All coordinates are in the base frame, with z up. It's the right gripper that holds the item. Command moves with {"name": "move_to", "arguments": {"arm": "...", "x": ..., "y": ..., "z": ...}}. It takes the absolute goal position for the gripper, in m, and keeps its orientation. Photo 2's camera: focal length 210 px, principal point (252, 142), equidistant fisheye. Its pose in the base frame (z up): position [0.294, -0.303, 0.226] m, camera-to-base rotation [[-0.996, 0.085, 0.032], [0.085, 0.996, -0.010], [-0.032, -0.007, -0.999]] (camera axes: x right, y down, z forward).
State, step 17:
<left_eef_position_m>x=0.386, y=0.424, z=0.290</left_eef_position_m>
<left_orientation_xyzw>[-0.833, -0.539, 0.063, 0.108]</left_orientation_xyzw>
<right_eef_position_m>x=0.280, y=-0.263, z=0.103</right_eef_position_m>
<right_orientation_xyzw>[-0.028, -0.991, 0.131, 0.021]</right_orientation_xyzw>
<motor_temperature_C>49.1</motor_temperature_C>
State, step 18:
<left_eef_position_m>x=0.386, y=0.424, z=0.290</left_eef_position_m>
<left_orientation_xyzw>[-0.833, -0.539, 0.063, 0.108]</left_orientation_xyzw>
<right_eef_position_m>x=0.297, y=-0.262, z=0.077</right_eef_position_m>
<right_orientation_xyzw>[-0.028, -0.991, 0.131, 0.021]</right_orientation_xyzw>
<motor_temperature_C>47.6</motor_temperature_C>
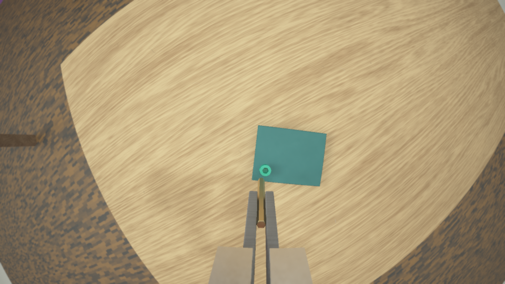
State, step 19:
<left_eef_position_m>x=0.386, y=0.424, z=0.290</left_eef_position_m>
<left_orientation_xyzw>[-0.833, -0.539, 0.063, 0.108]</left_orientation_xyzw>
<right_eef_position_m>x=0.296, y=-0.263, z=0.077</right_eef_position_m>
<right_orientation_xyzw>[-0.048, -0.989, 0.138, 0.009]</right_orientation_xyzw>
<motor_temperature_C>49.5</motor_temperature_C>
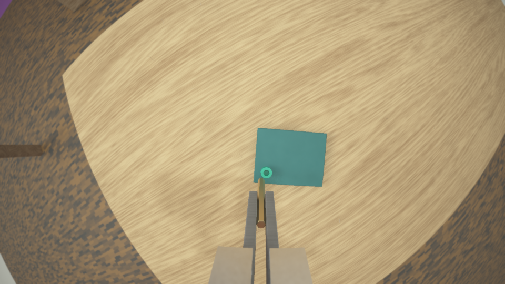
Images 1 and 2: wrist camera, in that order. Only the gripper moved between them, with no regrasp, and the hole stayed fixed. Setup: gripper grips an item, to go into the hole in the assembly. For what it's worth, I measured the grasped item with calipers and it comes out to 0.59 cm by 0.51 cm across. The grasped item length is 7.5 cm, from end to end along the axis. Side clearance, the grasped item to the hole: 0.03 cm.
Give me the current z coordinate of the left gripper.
0.290

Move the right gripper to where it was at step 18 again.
{"name": "move_to", "arguments": {"arm": "right", "x": 0.297, "y": -0.262, "z": 0.077}}

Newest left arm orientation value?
[-0.833, -0.539, 0.063, 0.108]

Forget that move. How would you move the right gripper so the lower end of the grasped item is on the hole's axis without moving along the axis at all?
{"name": "move_to", "arguments": {"arm": "right", "x": 0.290, "y": -0.266, "z": 0.077}}
